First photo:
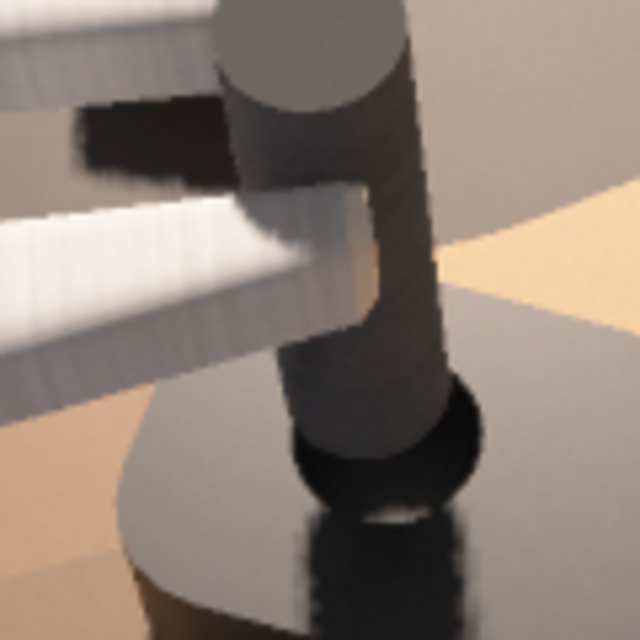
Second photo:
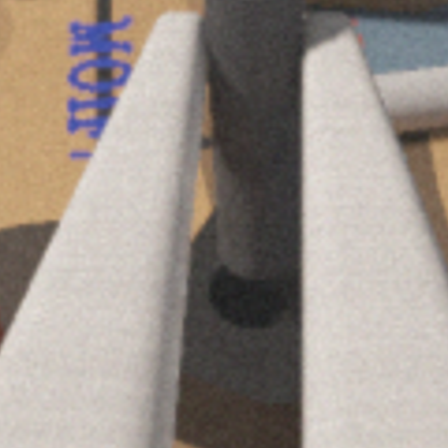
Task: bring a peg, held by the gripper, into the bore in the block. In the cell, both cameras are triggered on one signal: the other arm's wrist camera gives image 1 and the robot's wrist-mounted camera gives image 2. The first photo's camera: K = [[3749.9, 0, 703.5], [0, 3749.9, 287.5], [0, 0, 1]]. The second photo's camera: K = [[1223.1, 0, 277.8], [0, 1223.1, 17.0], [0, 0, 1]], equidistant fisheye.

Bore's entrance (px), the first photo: [387, 435]
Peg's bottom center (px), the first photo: [366, 384]
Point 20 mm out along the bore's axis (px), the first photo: [368, 318]
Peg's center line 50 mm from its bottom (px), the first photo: [310, 37]
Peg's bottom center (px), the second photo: [261, 247]
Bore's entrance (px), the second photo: [256, 291]
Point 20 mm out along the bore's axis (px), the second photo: [253, 203]
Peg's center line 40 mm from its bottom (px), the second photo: [254, 39]
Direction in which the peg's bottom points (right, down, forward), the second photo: [0.01, 0.80, 0.60]
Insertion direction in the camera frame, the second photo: [0.01, 0.80, 0.60]
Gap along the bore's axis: 11.2 mm
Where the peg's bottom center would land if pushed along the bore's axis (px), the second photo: [262, 295]
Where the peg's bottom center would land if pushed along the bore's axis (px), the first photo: [377, 448]
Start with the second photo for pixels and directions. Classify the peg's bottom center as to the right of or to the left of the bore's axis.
Right
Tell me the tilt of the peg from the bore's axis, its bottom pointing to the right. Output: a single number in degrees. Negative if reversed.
0
